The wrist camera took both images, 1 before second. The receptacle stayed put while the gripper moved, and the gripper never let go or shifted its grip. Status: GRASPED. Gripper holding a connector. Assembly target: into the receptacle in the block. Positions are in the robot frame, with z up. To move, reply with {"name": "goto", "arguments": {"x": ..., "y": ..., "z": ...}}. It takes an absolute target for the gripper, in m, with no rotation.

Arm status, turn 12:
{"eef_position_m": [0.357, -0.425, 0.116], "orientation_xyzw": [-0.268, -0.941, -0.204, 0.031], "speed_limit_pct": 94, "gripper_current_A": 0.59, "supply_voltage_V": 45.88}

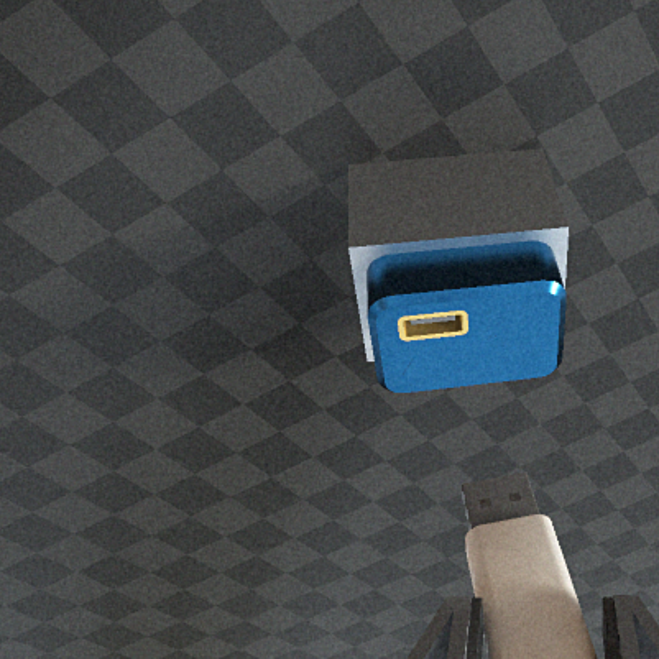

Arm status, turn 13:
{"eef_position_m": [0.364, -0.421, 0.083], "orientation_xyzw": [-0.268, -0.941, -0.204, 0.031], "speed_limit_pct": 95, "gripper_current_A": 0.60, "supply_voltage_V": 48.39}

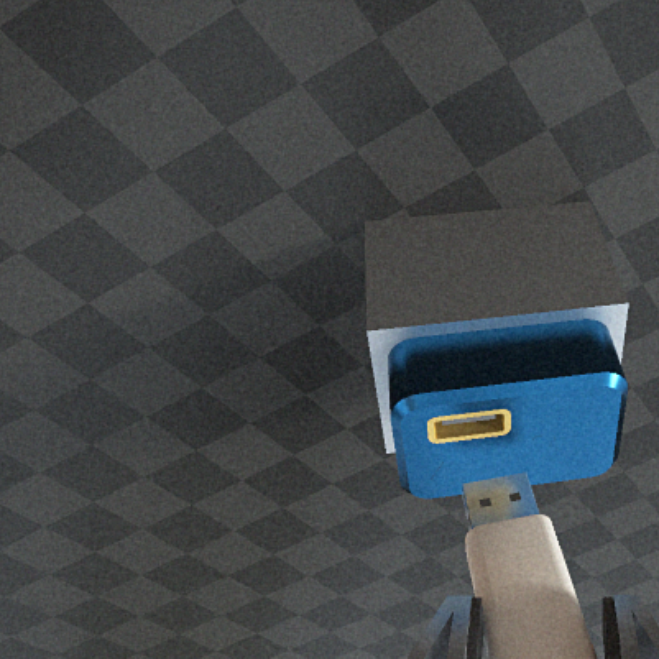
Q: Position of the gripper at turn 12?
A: [0.357, -0.425, 0.116]

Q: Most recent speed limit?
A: 95%

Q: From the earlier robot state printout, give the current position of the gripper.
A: [0.364, -0.421, 0.083]
